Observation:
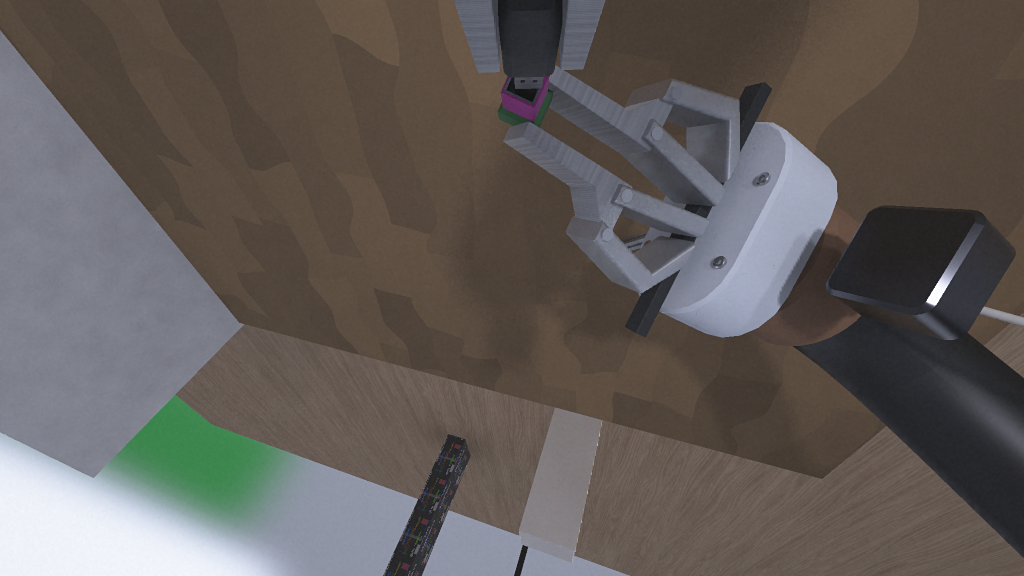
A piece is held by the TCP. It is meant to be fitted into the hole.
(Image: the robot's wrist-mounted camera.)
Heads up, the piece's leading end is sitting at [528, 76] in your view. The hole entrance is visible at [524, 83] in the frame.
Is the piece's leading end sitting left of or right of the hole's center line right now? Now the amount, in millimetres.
1.0 mm right
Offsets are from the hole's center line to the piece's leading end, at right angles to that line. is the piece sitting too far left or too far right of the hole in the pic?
too far right
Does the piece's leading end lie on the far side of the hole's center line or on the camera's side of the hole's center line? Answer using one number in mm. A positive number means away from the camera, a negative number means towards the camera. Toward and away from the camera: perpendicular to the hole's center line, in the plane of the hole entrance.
2.0
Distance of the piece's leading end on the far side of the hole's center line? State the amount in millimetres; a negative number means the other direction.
2.0
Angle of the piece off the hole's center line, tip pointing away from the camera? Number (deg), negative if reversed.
0
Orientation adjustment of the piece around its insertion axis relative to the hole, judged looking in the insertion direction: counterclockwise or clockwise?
clockwise
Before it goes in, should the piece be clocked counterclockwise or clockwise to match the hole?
clockwise
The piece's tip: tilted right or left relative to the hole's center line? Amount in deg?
1° left
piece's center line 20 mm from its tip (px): [529, 42]
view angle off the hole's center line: 21°
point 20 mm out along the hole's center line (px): [524, 50]
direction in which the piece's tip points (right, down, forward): [0.03, -0.09, 1.00]
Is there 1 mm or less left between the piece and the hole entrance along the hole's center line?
yes
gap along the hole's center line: 0.2 mm
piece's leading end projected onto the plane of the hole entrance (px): [528, 76]
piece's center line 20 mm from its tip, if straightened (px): [528, 41]
